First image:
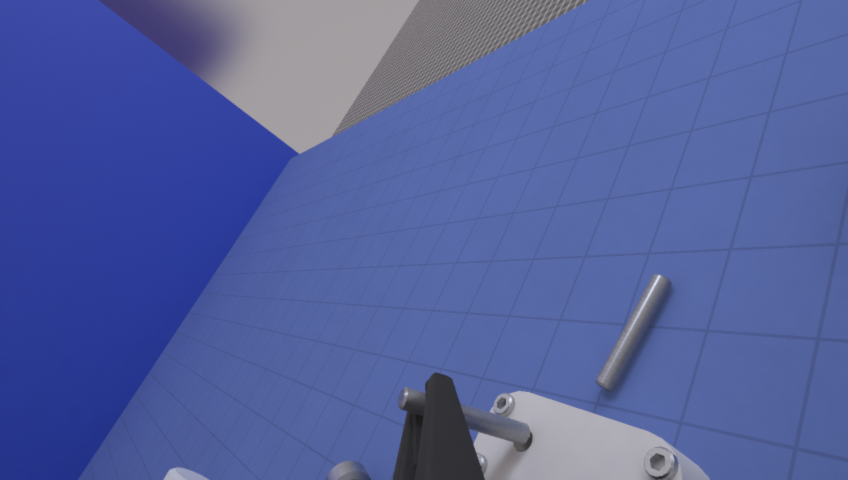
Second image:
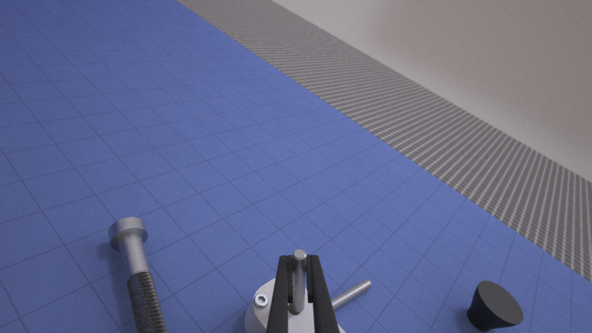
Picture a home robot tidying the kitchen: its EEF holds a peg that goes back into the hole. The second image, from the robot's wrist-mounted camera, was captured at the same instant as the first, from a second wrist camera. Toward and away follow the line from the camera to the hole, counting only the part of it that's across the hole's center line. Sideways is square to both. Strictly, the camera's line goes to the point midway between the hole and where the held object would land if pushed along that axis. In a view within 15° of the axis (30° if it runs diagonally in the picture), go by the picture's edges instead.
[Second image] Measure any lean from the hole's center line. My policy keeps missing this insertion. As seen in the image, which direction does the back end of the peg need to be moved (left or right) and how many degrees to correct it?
Right, 17 degrees
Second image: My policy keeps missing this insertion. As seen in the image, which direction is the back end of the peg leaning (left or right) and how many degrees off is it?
Left, 17 degrees
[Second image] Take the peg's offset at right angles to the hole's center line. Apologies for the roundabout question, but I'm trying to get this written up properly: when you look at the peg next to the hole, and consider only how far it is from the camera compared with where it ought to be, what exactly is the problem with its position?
It's too far from the camera
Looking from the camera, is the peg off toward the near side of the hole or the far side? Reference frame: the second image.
Far side
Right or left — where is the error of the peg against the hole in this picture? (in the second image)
Right
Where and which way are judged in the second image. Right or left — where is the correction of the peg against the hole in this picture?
Left
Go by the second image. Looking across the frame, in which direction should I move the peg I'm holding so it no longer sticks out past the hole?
To the left.
